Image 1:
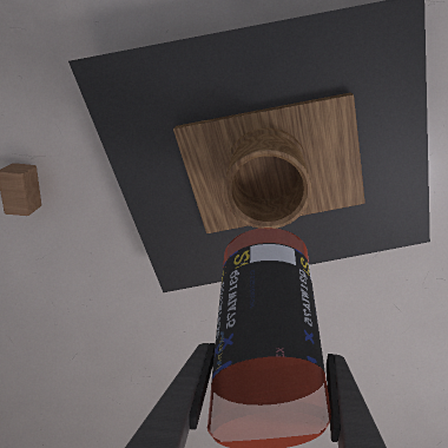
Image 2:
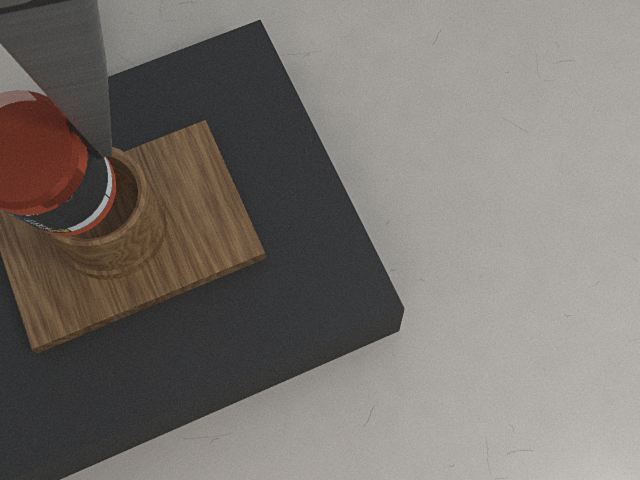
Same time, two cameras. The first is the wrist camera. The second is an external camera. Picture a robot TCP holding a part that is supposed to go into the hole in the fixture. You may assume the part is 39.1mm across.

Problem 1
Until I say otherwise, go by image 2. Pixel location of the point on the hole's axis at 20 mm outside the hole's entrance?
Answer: [78, 174]
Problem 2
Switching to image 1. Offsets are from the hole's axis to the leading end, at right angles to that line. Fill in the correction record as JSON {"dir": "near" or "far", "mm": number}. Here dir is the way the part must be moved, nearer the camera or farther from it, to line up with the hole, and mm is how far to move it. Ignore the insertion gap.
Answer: {"dir": "near", "mm": 14}
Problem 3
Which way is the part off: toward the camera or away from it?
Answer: Away from the camera, 14 mm.
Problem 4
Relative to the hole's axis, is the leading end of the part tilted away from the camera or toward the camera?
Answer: toward
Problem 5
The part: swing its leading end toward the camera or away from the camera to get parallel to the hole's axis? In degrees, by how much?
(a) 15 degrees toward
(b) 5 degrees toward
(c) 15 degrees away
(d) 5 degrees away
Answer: c
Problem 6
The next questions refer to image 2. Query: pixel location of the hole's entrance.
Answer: [90, 193]
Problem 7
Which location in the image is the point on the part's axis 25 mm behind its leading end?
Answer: [51, 175]
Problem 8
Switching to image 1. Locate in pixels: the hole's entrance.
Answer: [268, 191]
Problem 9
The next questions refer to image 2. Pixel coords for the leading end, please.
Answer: [67, 187]
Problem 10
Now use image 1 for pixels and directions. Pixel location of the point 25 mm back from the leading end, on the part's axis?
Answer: [267, 301]
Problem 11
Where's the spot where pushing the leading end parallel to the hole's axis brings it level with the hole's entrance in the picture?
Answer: [266, 214]
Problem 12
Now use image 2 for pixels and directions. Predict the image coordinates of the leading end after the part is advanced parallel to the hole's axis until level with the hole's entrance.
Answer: [91, 223]
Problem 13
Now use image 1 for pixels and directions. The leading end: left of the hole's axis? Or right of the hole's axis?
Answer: left
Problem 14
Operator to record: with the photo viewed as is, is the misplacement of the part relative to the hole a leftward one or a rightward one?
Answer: Leftward
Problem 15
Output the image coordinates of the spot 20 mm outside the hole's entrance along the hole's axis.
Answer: [268, 208]
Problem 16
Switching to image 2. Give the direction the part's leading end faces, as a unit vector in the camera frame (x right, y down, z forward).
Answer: [-0.05, 0.12, 0.99]
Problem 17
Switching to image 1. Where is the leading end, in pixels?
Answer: [266, 253]
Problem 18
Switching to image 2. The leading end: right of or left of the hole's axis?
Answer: right
